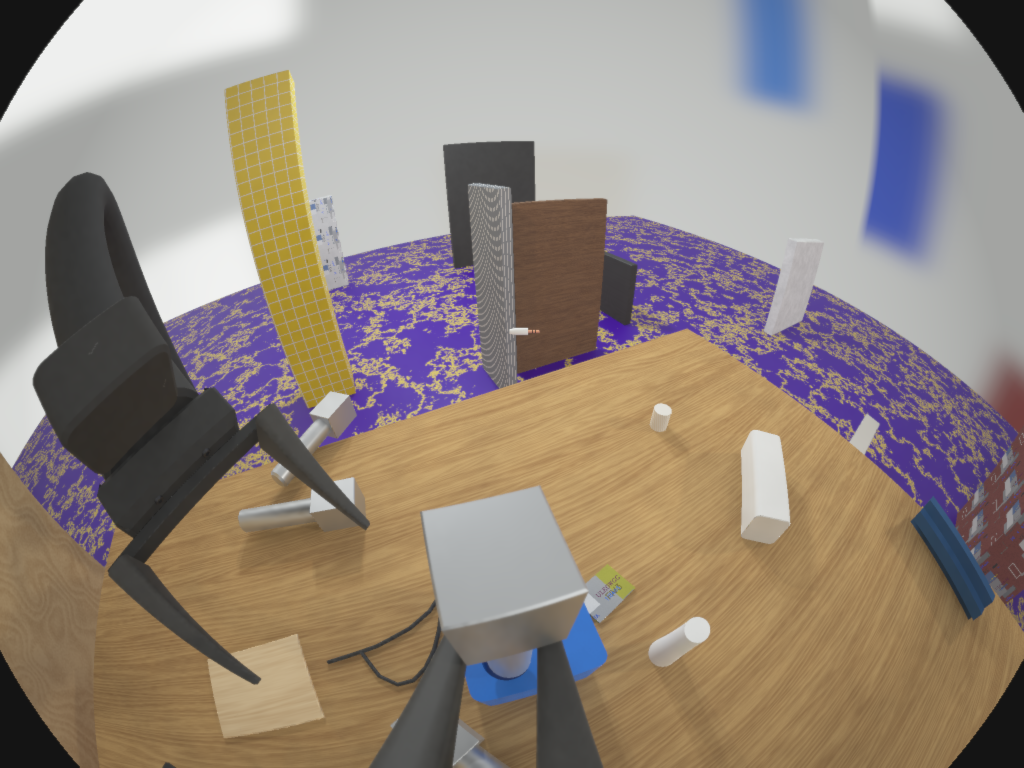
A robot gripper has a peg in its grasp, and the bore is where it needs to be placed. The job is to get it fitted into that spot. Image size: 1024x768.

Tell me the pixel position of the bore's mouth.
(505,658)
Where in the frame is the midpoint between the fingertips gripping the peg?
(505,609)
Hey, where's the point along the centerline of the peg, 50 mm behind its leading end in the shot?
(505,629)
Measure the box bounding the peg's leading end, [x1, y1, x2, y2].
[492, 644, 525, 673]
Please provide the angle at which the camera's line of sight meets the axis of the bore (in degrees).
10 degrees
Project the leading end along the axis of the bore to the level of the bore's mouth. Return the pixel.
(509,660)
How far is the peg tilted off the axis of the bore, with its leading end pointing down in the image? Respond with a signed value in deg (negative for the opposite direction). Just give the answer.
1
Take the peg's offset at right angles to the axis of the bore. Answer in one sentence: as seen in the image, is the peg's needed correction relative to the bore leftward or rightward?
Its needed correction is leftward.
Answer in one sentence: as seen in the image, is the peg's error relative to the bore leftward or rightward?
Its error is rightward.
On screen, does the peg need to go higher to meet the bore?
Yes
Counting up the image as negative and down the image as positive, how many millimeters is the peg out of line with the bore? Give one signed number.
+1.2 mm
